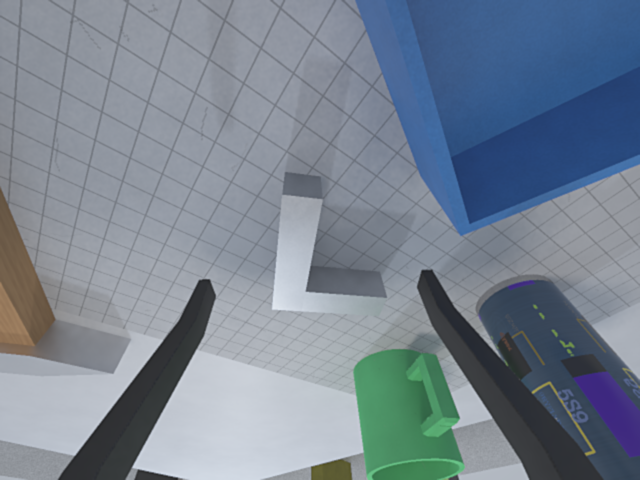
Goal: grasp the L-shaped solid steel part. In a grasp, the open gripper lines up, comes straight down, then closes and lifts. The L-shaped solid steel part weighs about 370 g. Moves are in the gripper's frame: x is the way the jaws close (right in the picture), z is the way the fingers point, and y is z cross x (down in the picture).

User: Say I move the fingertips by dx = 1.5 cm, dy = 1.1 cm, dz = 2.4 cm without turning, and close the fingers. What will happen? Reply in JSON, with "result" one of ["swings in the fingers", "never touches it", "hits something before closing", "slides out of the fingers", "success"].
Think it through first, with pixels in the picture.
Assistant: Open fingertips: (255, 266) and (428, 259)
Their height above the table: 0.9 cm
Way in: clear.
The fingers overlap it by 1.3 cm from their tips.
Width at the pads: 1.7 cm
Once gripped, the pads press on it head-on.
Weight: about 370 g
Center of mass: (314, 266), 1.2 cm horizontally from the middle of where it's gripped
The pads can hold that.
Answer: {"result": "success"}
